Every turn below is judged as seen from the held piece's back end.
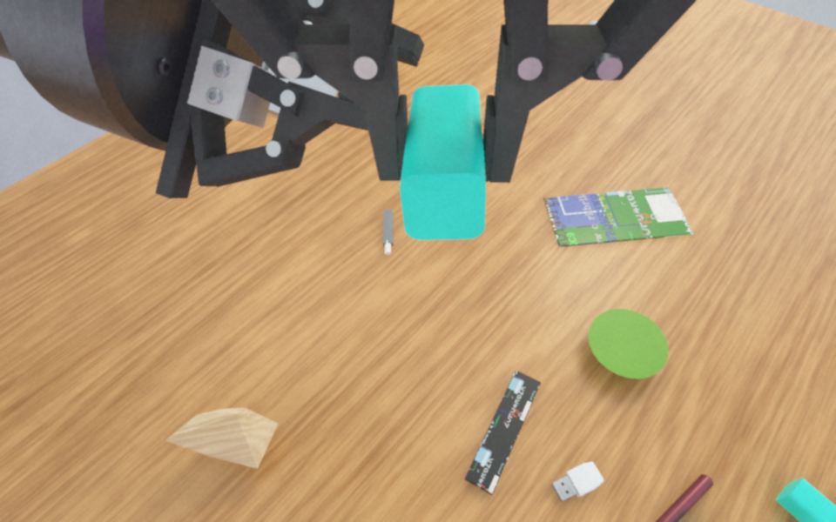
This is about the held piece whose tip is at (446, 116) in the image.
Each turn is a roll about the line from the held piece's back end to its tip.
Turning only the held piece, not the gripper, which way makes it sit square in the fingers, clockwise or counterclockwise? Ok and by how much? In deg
clockwise, 3.1°
